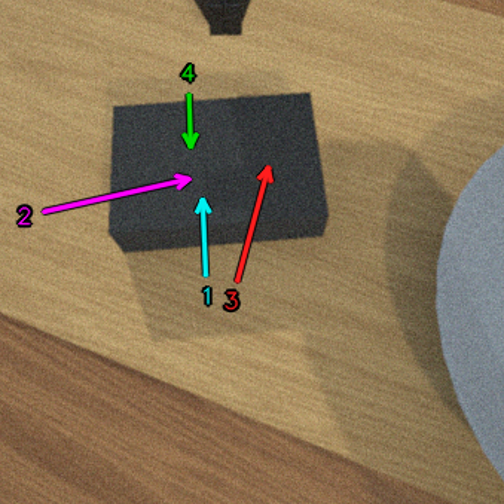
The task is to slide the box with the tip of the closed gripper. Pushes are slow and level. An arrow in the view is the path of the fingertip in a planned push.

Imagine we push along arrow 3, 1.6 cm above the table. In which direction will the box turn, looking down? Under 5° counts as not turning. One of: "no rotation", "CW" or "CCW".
CCW

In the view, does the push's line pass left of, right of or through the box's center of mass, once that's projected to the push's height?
Right of it

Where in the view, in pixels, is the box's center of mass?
(218, 171)

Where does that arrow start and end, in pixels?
From (237, 280) to (268, 168)
